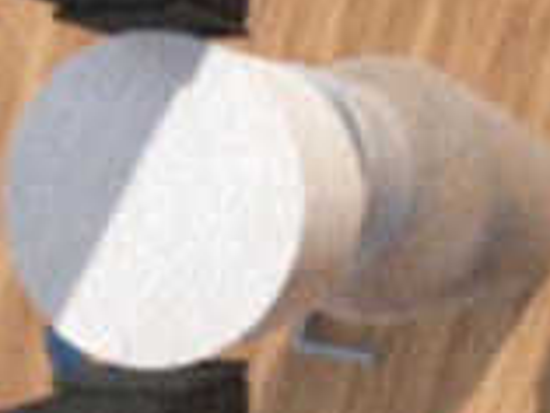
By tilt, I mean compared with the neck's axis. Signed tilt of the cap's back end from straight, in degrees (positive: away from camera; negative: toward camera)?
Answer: -3°

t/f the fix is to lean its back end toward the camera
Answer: false

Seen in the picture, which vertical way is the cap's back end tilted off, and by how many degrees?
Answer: Down, 3°

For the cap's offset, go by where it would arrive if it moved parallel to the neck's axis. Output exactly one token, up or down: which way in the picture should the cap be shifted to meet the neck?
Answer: up

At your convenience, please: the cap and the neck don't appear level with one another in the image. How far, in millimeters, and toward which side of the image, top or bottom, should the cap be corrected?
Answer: Toward the top, 4.9 mm

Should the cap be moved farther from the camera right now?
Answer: Yes

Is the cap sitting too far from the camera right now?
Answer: No

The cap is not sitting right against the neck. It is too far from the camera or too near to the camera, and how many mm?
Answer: Too near to the camera, by 1.4 mm.
